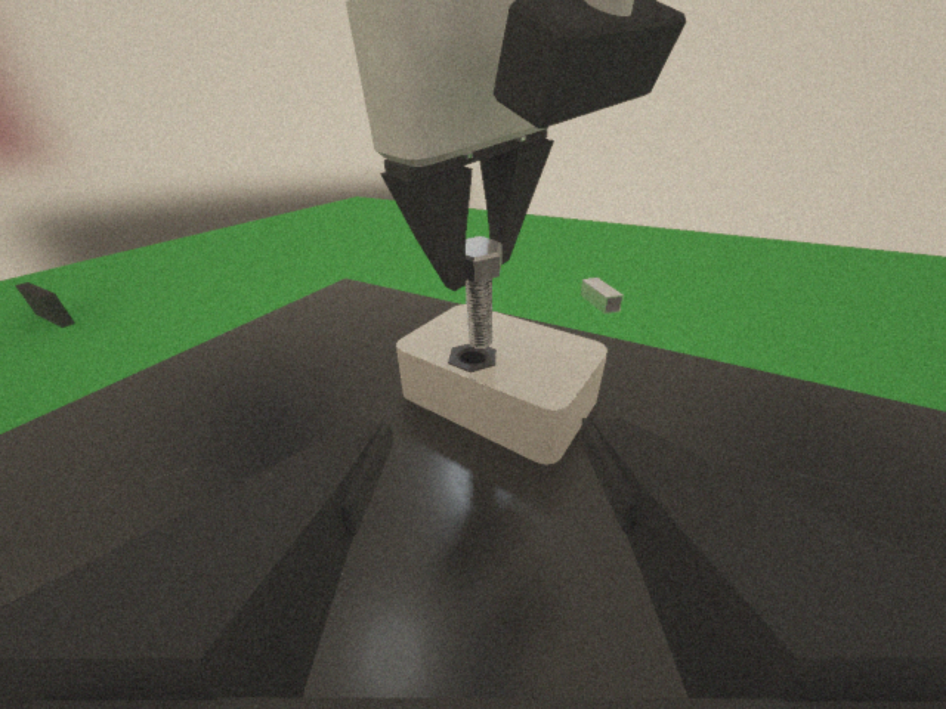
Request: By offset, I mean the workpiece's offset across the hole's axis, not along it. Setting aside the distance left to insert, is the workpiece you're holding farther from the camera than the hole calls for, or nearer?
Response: Farther
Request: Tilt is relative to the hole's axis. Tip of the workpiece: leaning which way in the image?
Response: Right
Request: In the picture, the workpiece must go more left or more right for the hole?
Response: More left
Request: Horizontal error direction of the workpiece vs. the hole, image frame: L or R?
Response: R
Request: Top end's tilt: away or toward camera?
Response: toward
